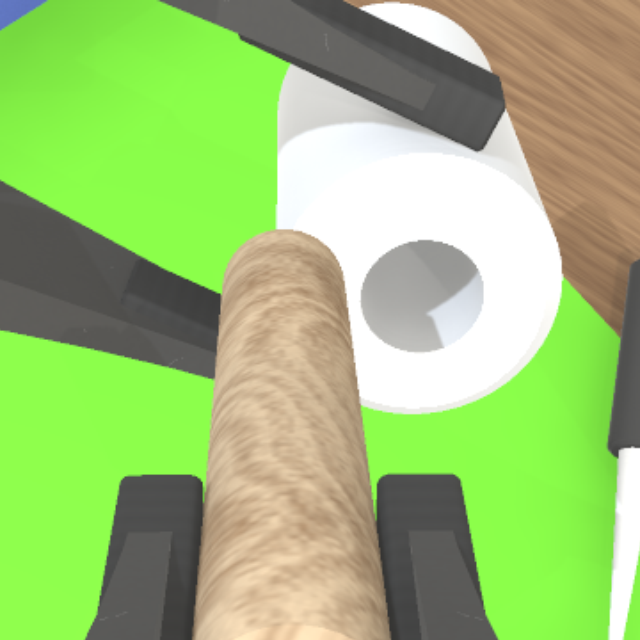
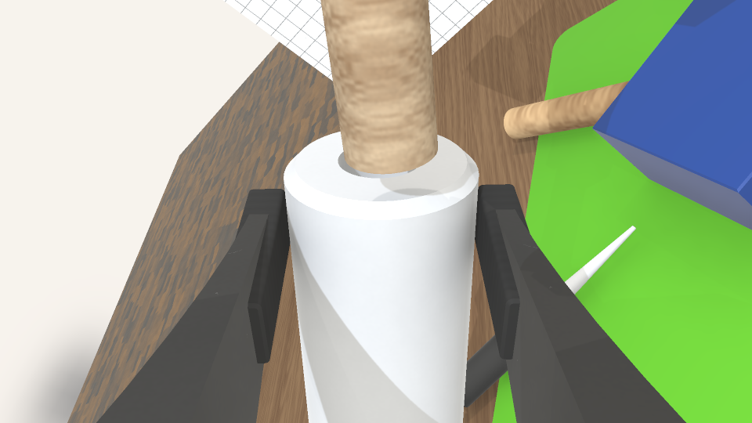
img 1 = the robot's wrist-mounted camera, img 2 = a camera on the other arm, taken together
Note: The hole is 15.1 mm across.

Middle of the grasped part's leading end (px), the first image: [283, 288]
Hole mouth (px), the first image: [422, 297]
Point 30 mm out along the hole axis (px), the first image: [444, 420]
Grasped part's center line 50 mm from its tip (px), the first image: [288, 487]
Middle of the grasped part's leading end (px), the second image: [390, 151]
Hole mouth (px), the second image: [379, 159]
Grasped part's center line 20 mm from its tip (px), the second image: [376, 16]
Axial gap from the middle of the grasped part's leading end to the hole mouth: 10 mm
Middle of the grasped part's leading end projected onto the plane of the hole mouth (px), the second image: [391, 208]
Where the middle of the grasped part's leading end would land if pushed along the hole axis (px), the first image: [283, 253]

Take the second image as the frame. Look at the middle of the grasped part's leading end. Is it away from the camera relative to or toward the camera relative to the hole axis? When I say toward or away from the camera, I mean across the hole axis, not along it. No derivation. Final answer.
Toward

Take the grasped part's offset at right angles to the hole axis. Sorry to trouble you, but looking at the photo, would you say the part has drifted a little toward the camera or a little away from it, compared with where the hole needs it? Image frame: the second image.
toward

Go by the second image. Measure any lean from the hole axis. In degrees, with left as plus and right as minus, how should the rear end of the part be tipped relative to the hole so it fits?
-5°

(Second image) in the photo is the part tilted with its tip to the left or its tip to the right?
right

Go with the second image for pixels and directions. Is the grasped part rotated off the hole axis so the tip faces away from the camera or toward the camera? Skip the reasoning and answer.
Away

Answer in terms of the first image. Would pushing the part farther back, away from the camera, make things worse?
No

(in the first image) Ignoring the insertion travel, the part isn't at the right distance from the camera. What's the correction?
Move it farther from the camera.
